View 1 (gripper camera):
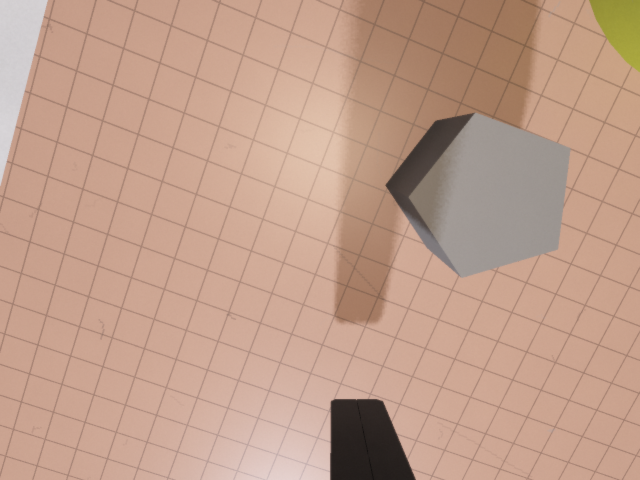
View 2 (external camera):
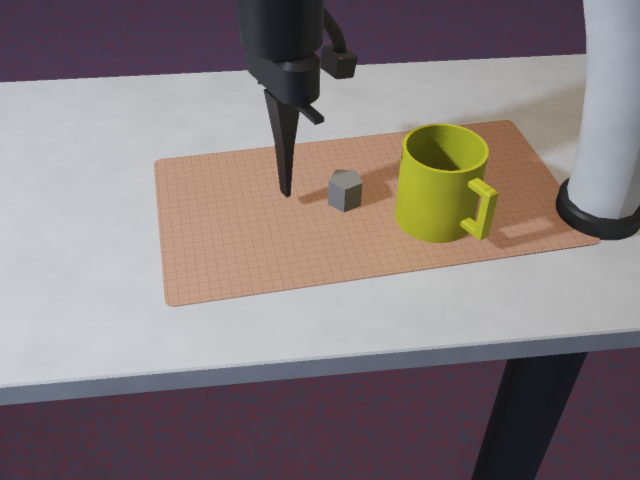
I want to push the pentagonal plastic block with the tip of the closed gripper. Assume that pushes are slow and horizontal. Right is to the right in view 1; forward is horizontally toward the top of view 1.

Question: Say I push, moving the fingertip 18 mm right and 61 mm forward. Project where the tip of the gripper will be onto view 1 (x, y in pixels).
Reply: [434, 178]

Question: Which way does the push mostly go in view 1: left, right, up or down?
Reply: up

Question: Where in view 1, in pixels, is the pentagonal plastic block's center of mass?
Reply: [470, 191]

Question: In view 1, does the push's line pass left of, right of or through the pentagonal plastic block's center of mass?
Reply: Left of it

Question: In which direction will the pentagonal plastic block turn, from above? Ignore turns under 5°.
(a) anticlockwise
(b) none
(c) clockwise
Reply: c

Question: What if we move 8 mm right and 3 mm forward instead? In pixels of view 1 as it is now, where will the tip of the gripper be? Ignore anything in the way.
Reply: [384, 394]

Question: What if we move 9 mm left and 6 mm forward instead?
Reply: [321, 384]

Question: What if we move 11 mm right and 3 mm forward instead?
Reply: [396, 395]
